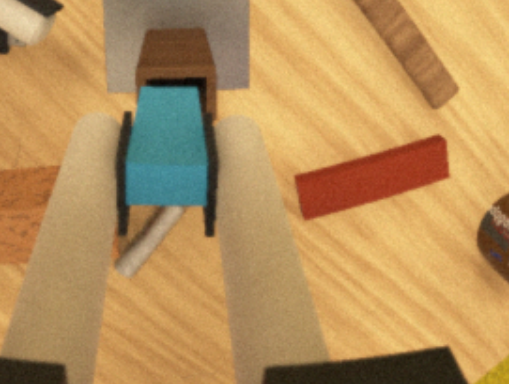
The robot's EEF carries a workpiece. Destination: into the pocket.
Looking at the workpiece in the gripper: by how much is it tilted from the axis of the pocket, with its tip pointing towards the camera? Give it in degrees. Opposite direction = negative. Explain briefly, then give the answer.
If it were straight, the workpiece would be seen about 17° from end-on
It's seen about 17° from end-on
Its rear end leans 17 - 17 = 0°
Answer: 0
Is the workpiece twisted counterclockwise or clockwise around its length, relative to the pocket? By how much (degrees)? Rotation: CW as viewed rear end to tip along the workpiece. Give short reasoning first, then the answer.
Across its tip, its midline runs from x=140, y=102 to x=196, y=103
Matched to the pocket, that would run from x=140, y=103 to x=196, y=101
So it's rolled about 3° clockwise
Answer: Clockwise, 3 deg
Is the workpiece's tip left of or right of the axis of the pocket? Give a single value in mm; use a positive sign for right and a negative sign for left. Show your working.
Tip at x=168, y=102, pocket at x=176, y=96
Gap along the axis ≈ 7.6 mm
Pushed straight in, it lands at x=169, y=94
Its miss has a component of 7.4 px left
Scale that way ≈ 3.7 px/mm
Offset = 7.4 / 3.7 = 2.0 mm
Answer: -2.0
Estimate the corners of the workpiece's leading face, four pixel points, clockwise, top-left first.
x=140, y=86, x=197, y=87, x=196, y=118, x=140, y=117
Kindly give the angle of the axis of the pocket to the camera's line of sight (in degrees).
17 deg
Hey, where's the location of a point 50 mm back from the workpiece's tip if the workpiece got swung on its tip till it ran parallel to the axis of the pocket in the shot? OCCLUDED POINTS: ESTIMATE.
x=166, y=184
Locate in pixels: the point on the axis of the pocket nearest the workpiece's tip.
x=176, y=104
